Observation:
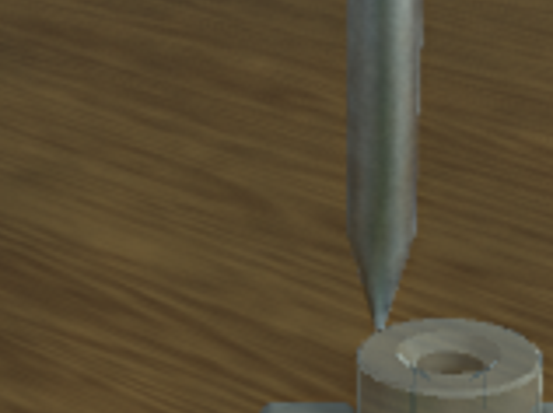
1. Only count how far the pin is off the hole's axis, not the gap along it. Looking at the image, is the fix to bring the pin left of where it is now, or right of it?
The fix is to bring it right.

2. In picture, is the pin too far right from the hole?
No

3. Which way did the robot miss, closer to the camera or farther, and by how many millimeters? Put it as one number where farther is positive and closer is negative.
+2 mm

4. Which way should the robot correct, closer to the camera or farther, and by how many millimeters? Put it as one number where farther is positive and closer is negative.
-2 mm

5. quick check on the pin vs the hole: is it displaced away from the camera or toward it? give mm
away from the camera, 2 mm
